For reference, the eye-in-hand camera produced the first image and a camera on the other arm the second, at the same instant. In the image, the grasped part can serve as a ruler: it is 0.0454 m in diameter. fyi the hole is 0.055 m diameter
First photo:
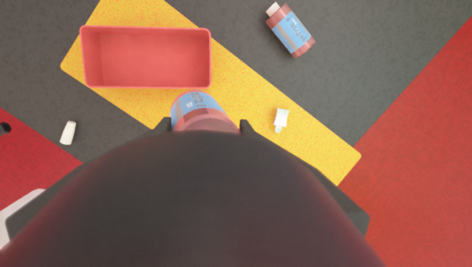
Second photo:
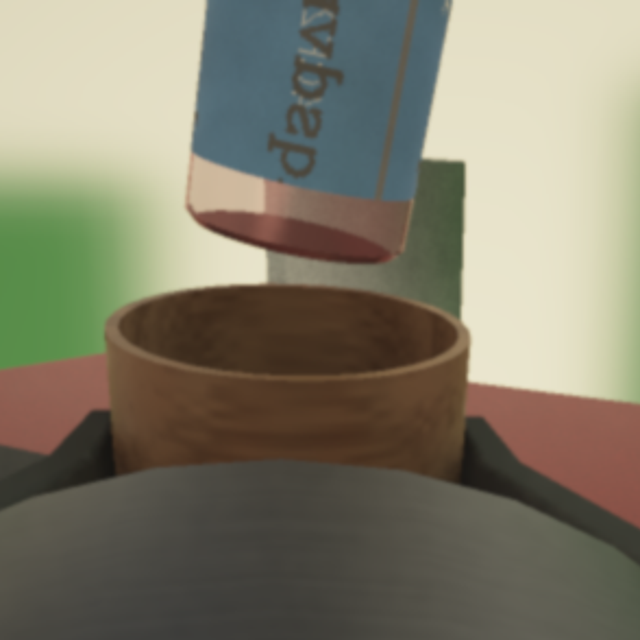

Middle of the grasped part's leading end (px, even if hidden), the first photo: (195, 113)
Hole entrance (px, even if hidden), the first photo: (195, 162)
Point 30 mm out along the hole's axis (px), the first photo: (193, 176)
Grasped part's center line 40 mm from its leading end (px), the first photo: (200, 127)
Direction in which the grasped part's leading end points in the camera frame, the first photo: [-0.24, -0.33, 0.91]
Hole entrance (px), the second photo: (292, 324)
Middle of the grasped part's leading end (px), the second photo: (294, 236)
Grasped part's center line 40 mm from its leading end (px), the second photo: (326, 26)
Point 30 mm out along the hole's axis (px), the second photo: (292, 130)
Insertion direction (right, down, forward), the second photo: [-0.06, 0.90, 0.43]
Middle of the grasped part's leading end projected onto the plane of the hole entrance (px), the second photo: (294, 259)
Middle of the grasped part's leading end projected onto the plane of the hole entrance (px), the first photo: (195, 112)
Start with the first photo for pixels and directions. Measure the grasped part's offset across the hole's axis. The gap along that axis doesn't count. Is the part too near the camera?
Yes
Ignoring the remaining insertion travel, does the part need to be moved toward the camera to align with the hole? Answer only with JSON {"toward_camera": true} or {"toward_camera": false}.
{"toward_camera": false}
